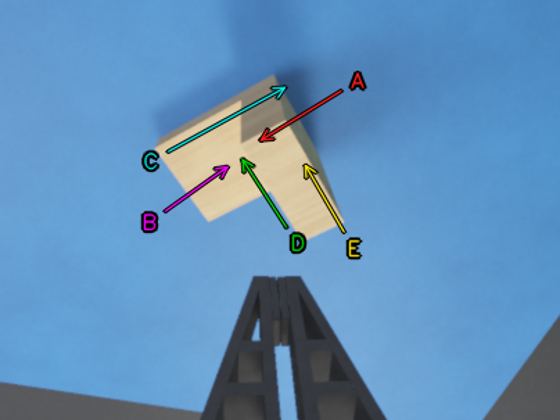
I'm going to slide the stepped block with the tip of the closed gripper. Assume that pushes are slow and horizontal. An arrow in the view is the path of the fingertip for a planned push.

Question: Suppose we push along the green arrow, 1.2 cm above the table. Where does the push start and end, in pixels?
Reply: From [286, 227] to [242, 159]

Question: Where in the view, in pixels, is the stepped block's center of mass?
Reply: [263, 153]

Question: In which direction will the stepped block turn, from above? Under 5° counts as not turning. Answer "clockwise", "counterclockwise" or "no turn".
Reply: clockwise
